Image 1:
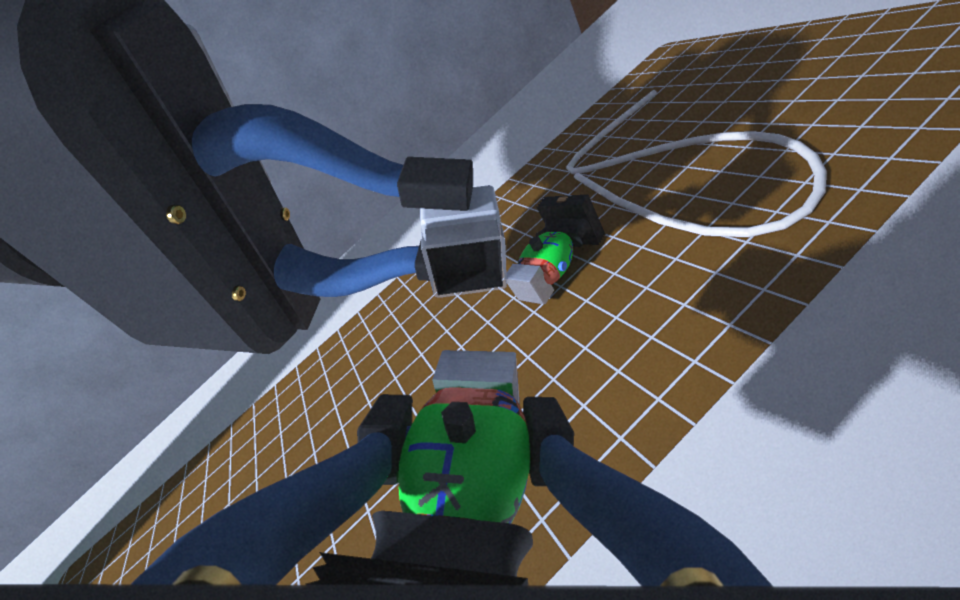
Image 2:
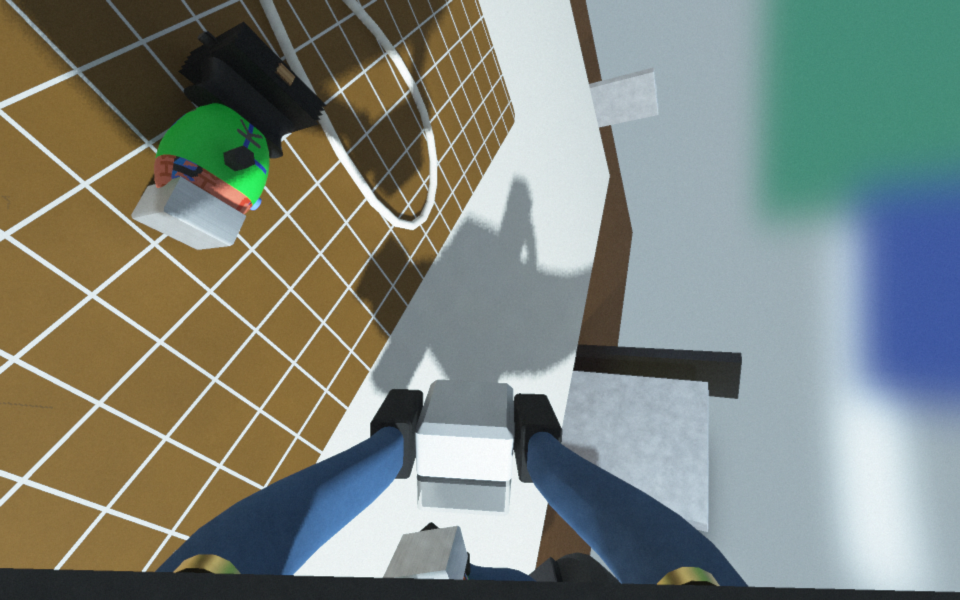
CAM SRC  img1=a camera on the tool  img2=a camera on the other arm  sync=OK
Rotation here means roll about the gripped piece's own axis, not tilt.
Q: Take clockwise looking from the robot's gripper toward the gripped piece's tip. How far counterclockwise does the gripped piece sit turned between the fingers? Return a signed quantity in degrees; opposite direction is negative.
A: 8

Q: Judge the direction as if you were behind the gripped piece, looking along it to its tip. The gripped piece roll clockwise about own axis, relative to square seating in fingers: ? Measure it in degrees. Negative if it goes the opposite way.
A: -8

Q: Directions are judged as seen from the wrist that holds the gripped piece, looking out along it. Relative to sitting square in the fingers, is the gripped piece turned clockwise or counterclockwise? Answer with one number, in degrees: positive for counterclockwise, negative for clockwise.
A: 8

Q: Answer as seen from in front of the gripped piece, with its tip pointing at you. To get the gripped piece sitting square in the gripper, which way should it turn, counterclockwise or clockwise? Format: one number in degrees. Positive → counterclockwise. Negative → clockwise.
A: 8
